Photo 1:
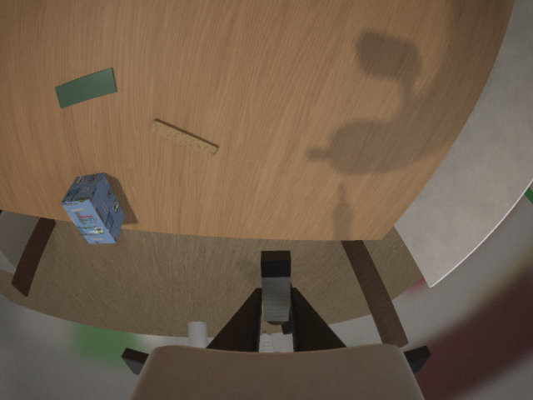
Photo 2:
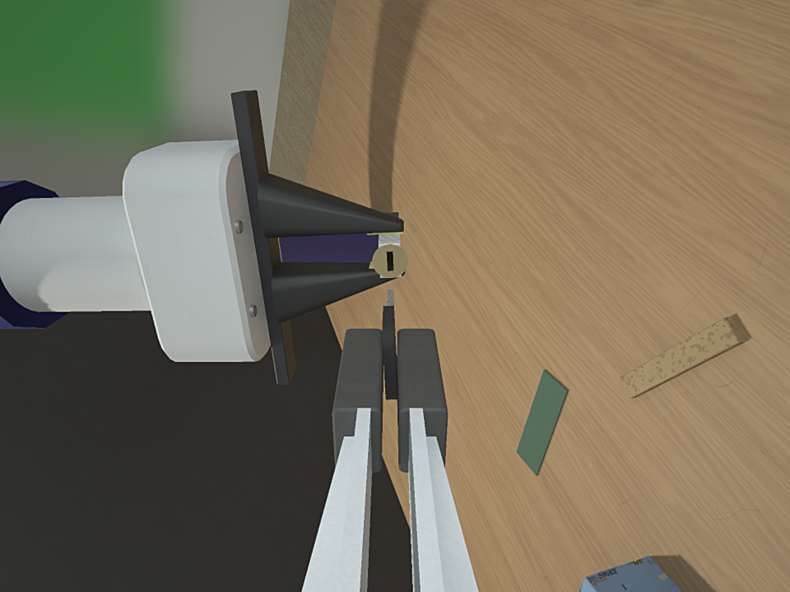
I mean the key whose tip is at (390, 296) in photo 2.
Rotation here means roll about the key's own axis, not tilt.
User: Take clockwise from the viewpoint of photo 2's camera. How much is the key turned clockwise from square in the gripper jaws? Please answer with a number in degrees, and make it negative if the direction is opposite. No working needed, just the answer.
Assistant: -3
